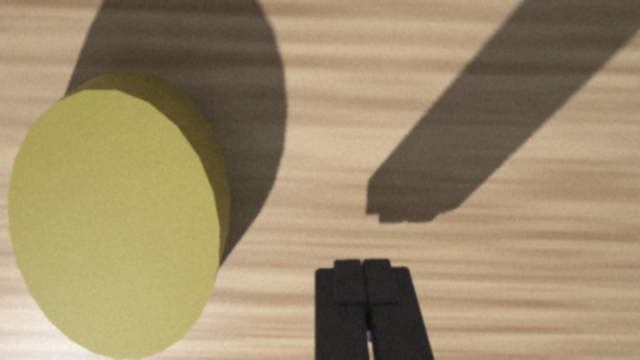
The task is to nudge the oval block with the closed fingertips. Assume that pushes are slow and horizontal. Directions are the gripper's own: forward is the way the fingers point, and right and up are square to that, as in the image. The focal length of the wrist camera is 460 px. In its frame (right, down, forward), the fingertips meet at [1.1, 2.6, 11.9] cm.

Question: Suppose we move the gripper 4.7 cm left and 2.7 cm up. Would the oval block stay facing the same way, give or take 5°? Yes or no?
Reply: No
